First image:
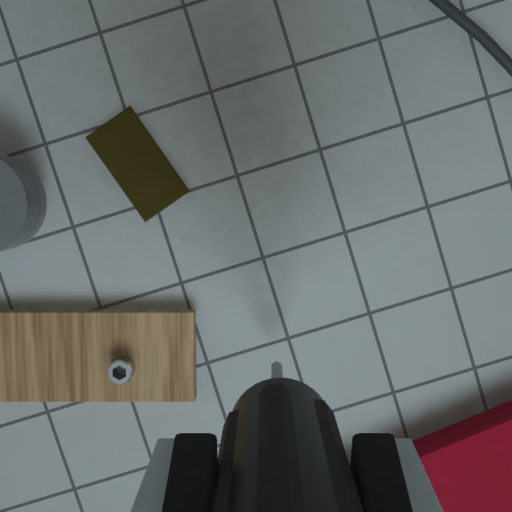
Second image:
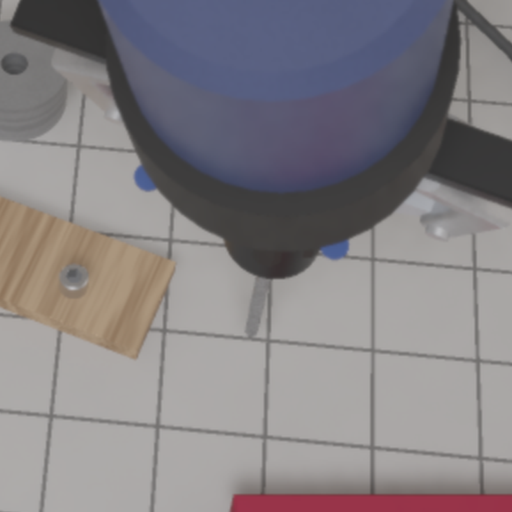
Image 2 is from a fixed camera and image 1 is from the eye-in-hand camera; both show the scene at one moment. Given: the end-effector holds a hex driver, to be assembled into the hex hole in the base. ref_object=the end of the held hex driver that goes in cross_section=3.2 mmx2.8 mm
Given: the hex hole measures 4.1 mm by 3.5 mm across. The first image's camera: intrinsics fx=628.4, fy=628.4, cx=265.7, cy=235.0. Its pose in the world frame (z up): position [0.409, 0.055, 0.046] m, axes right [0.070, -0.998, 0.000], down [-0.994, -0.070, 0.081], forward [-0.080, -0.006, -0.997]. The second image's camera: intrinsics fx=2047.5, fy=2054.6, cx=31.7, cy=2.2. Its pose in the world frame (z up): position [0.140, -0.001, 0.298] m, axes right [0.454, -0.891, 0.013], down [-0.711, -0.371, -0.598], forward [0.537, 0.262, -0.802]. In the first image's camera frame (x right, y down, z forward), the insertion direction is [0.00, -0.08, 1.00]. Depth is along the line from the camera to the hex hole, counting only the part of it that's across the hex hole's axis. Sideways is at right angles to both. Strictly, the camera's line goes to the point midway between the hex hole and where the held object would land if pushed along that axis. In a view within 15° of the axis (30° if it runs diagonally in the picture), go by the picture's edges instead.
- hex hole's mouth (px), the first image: [119, 372]
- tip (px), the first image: [276, 366]
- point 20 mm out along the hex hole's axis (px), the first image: [99, 397]
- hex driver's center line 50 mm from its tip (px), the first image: [281, 441]
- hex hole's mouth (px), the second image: [74, 275]
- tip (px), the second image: [251, 331]
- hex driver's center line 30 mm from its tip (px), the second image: [265, 266]
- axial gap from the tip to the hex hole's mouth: 0.0012 m
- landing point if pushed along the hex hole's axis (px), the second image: [250, 334]
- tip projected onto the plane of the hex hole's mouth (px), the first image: [276, 365]
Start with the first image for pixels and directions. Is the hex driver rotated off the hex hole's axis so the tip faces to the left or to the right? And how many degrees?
0 degrees
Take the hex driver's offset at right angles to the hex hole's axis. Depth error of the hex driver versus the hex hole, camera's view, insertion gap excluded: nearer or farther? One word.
nearer
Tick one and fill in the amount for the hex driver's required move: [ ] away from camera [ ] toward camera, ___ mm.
Away from camera, 16.9 mm
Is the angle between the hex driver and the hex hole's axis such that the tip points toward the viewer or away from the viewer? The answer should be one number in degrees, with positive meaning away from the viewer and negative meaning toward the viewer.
0
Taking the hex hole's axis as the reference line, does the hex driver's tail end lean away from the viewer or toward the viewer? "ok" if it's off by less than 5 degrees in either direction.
ok
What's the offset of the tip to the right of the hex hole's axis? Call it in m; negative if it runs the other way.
0.0394
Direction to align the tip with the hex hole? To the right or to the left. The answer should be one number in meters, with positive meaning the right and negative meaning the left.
-0.0394
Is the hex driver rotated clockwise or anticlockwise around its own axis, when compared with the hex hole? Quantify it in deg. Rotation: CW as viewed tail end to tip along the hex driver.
0 degrees
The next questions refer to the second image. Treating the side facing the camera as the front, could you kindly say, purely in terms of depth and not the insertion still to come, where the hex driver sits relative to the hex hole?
In front of it
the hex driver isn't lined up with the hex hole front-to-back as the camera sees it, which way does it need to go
back, away from the camera
